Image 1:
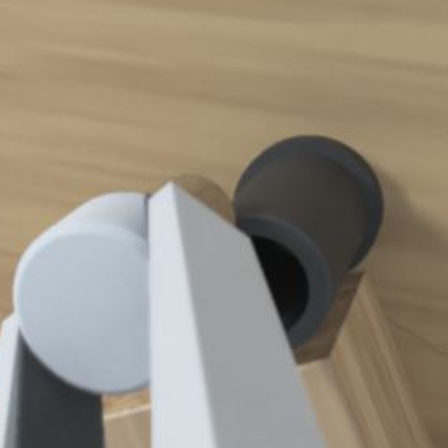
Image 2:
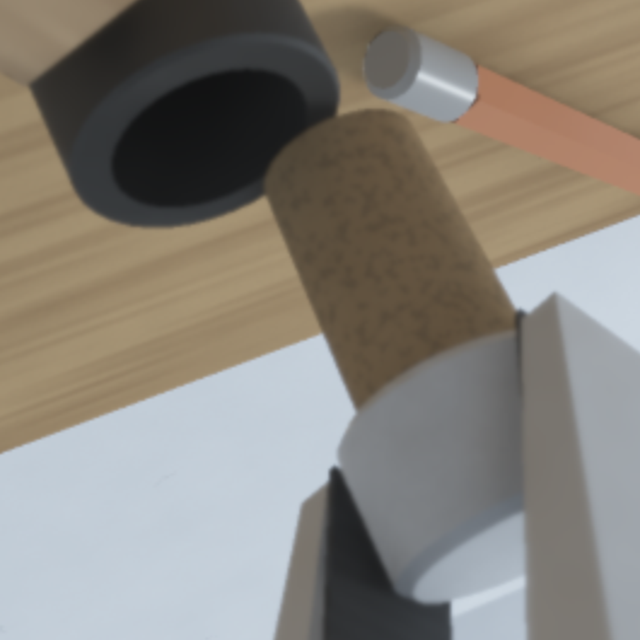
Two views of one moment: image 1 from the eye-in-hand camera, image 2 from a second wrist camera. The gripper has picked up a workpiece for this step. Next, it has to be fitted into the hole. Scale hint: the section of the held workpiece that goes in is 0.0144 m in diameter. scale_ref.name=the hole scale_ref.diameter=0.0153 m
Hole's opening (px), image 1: (254, 287)
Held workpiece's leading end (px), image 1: (188, 219)
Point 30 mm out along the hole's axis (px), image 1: (189, 383)
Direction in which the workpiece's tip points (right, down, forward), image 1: [0.36, -0.39, 0.85]
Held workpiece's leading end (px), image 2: (340, 163)
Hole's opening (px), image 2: (211, 141)
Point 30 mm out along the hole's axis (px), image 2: (378, 491)
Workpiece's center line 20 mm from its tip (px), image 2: (442, 373)
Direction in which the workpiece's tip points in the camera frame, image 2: [-0.41, -0.87, 0.27]
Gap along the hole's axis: 0.3 mm
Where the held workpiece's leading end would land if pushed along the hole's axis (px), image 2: (339, 160)
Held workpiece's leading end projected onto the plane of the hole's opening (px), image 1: (189, 219)
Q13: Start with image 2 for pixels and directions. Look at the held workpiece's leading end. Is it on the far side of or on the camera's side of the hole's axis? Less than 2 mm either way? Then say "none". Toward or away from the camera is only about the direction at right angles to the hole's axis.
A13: Far side
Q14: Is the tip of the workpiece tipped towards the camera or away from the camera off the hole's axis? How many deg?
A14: 1 deg towards
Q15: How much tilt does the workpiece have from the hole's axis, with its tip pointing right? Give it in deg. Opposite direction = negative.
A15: 1
